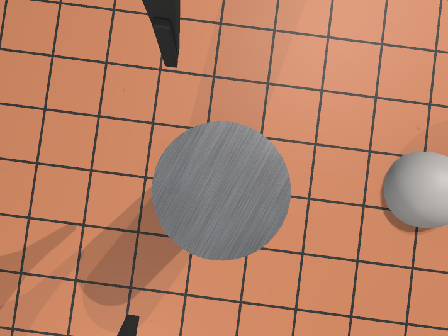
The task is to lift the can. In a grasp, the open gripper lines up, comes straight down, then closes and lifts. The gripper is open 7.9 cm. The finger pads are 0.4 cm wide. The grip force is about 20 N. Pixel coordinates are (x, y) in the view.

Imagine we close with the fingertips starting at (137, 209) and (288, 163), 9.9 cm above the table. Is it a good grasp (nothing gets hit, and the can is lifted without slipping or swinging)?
Yes.
